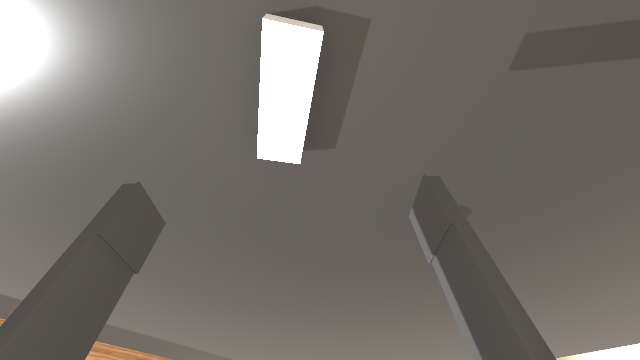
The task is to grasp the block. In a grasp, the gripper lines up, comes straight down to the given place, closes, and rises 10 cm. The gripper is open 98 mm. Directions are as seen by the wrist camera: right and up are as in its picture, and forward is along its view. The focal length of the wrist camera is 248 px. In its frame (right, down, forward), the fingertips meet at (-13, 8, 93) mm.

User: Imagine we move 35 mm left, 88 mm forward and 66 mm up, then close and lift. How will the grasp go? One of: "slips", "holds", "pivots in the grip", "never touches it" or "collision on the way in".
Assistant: holds

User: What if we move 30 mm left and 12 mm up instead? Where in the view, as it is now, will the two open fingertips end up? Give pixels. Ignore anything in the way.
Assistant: (73, 171) and (337, 165)

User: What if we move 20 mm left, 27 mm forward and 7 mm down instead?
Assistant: (150, 213) and (353, 207)
